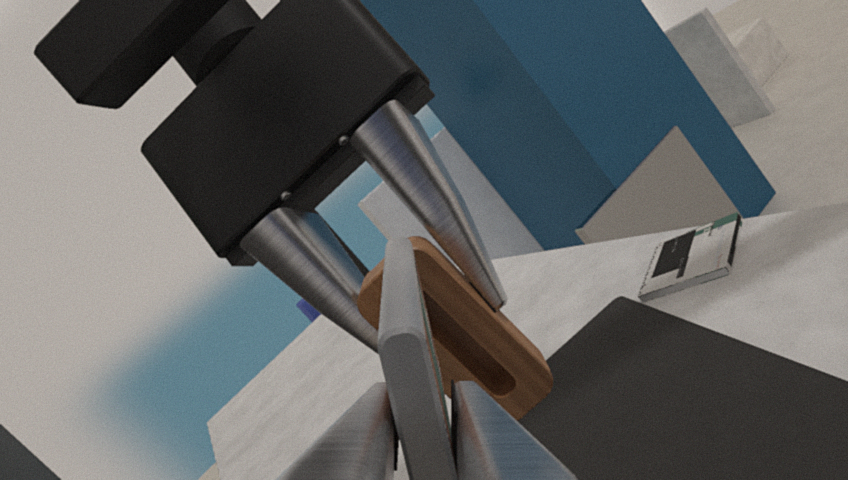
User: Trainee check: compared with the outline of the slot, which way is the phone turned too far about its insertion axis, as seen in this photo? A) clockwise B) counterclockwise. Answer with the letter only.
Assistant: A

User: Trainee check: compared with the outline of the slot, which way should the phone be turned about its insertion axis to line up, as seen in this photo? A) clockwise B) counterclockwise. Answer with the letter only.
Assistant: B

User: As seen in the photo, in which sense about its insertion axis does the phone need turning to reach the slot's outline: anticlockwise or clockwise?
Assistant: anticlockwise

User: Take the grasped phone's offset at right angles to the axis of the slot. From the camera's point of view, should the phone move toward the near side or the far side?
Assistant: Toward the far side.

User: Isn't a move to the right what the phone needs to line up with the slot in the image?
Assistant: Yes

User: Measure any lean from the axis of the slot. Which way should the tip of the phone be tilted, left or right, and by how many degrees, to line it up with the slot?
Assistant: Right, 3 degrees

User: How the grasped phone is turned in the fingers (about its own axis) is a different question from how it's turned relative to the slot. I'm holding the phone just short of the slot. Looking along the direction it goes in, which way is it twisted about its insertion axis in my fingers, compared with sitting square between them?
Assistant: Counterclockwise

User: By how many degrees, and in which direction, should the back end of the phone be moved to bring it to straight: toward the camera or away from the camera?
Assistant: 2°, away from the camera
